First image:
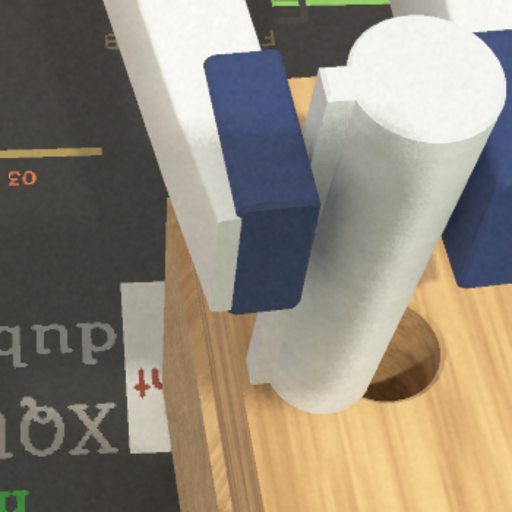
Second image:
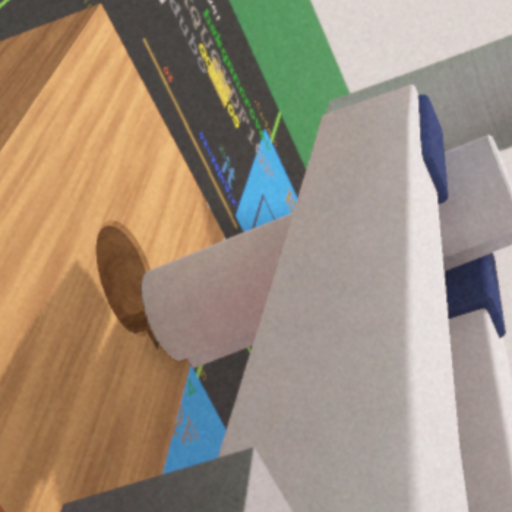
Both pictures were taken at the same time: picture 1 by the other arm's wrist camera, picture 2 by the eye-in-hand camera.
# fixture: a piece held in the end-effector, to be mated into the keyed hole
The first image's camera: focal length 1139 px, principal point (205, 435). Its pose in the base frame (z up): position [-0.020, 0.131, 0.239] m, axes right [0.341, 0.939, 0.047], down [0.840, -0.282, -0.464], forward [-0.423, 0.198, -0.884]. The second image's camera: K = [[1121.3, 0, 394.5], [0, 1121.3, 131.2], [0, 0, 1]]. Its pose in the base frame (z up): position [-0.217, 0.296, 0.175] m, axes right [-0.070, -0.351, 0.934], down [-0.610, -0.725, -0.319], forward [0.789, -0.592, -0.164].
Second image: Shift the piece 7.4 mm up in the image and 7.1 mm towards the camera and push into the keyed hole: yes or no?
No. Swing the piece's tail end 3° down in the image and 3° towards the camera, pivoting on its leading end. Then make that move, and slide it straight in.
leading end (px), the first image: (317, 366)
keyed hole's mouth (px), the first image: (381, 346)
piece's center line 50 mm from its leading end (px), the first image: (403, 139)
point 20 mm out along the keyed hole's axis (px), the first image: (410, 263)
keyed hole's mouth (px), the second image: (127, 277)
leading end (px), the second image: (163, 315)
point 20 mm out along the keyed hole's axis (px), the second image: (245, 238)
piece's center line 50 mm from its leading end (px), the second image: (451, 202)
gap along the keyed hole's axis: 0.7 mm
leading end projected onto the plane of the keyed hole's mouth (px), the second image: (159, 317)
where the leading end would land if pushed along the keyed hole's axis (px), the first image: (317, 368)
